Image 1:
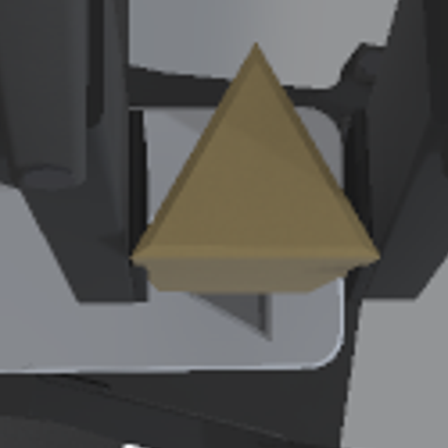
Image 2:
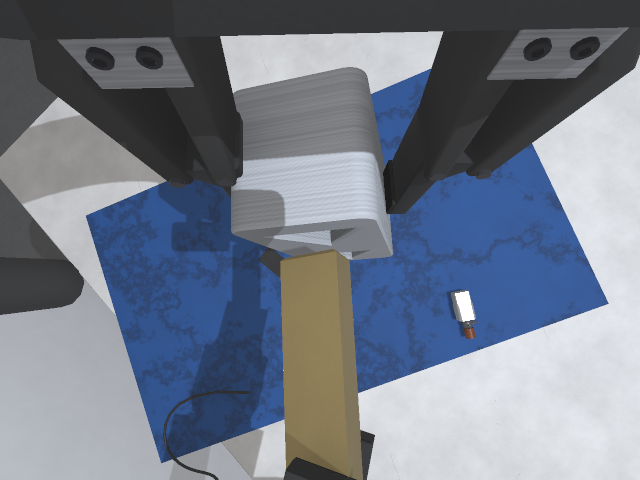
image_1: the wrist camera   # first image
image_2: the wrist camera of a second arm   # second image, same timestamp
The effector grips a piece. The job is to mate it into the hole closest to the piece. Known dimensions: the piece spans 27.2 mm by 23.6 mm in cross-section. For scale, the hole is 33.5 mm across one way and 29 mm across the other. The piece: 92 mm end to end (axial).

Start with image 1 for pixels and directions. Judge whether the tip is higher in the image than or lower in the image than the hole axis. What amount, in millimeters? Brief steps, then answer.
Tip at (233, 249), hole at (214, 246)
Gap along the axis ≈ 7.0 mm
Pushed straight in, it lands at (232, 252)
Its miss has a component of 6.4 px toward the bottom of the picture
Scale that way ≈ 5.33 px/mm
Offset = 6.4 / 5.33 = 1.2 mm
Answer: 1.2 mm lower
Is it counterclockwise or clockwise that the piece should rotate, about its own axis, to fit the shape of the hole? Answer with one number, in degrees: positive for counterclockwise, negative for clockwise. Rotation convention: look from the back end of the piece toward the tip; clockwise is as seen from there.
-29
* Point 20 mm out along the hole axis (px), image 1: (215, 236)
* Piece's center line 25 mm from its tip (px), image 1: (238, 237)
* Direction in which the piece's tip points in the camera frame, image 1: [-0.03, -0.03, 1.00]
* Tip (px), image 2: (321, 254)
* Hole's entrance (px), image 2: (319, 237)
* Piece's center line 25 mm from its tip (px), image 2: (325, 326)
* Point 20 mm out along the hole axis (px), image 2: (322, 291)
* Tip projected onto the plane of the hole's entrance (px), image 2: (320, 235)
